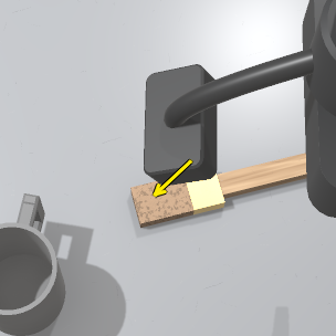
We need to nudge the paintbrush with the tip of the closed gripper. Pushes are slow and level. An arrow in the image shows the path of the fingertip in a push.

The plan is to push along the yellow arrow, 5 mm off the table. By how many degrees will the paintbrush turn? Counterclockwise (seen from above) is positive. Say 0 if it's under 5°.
11
